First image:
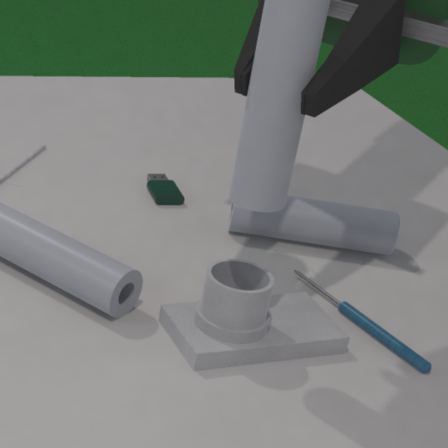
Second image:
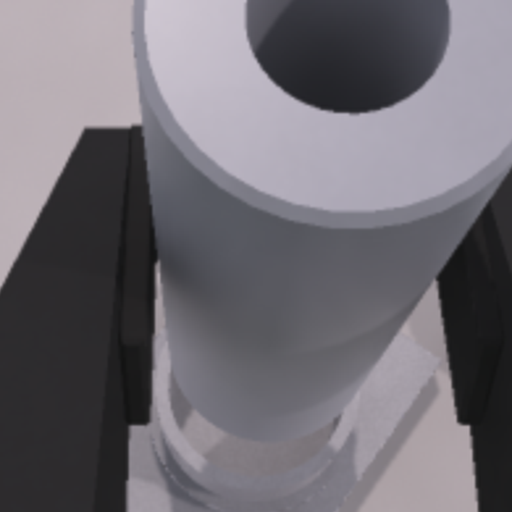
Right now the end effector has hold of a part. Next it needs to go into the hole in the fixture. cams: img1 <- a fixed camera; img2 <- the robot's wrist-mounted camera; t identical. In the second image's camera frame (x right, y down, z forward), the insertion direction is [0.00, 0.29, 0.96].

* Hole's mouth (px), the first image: [240, 275]
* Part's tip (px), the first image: [256, 199]
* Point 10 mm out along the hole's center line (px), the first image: [244, 257]
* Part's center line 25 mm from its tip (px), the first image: [267, 149]
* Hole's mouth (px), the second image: [257, 386]
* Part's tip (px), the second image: [268, 341]
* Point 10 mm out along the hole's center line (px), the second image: [259, 375]
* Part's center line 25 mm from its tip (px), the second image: [279, 296]
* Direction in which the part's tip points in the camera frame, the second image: [-0.01, 0.30, 0.96]
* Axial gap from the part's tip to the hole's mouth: 40.1 mm
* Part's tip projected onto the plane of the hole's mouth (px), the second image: [257, 391]
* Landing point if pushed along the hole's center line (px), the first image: [241, 274]

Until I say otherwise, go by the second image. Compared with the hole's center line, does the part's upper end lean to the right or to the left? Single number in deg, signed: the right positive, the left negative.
0

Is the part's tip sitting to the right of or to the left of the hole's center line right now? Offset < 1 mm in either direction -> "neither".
neither

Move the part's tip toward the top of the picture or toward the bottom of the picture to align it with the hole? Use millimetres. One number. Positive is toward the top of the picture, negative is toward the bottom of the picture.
0.8
